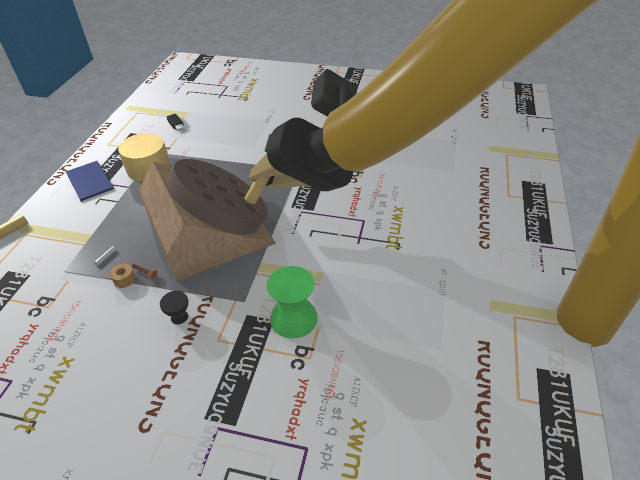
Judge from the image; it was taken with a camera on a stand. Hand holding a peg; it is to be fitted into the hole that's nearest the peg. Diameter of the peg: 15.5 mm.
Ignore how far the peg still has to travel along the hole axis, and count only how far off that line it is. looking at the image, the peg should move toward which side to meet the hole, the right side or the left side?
the right side
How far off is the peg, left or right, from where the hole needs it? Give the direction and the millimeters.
6 mm left
